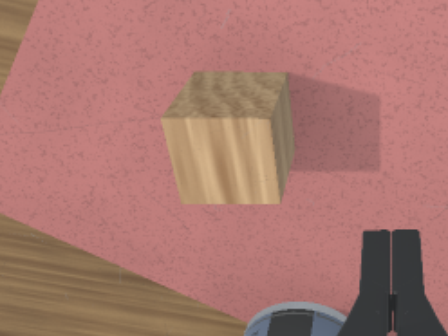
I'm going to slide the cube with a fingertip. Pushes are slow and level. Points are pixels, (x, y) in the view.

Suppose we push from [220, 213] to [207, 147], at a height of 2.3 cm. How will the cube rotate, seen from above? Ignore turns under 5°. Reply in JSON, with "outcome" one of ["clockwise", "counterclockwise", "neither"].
{"outcome": "clockwise"}
